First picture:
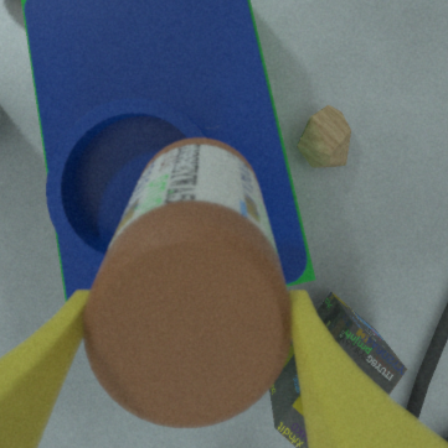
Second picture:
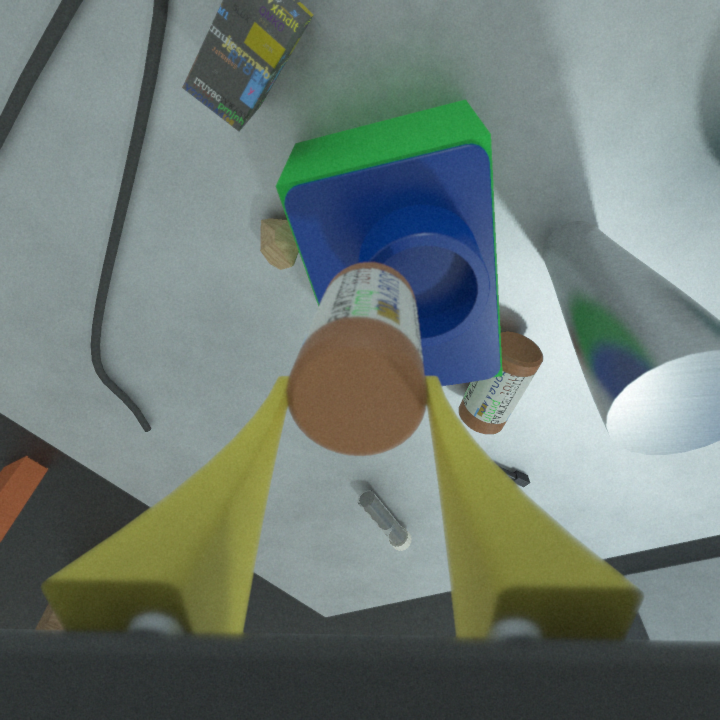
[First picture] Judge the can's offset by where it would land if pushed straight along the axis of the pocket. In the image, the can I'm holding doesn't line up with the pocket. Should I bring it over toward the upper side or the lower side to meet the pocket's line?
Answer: upper
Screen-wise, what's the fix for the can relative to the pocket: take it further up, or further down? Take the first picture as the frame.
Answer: Take it further up on the screen.
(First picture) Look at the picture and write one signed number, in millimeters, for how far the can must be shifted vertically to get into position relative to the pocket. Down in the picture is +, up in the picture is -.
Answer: -2.7 mm
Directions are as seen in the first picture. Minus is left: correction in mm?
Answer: -20.4 mm
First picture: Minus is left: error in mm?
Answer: 20.4 mm
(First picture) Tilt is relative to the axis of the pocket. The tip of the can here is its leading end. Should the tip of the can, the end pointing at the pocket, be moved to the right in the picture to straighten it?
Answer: Yes
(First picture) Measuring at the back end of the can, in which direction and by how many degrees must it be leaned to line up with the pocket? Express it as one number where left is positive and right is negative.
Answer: +2.4°
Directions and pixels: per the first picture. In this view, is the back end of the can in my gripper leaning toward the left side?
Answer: No
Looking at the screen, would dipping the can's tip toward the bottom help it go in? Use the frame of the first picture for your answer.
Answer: Yes
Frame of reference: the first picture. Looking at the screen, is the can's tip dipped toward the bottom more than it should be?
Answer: No
